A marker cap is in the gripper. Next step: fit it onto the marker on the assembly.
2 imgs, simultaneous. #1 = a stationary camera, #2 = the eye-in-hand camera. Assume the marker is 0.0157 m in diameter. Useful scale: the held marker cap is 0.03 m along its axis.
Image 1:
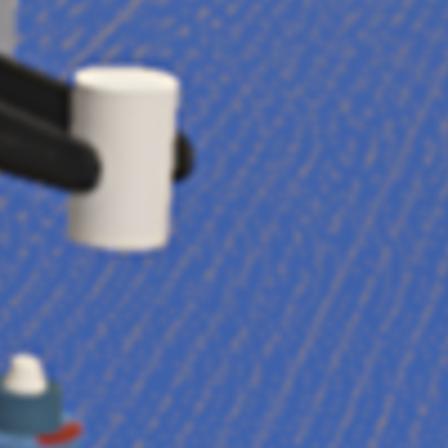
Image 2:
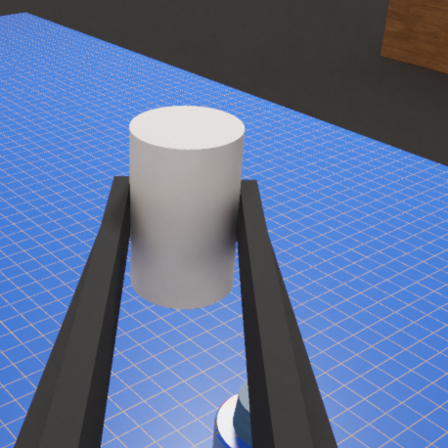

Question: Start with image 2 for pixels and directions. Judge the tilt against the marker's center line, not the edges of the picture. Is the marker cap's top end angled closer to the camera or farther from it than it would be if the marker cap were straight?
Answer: It's angled closer to the camera.
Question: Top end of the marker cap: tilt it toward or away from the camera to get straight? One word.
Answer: away
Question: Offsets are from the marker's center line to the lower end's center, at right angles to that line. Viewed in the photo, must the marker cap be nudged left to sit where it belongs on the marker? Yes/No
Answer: No
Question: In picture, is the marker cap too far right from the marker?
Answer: No
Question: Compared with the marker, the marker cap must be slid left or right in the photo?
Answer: Right
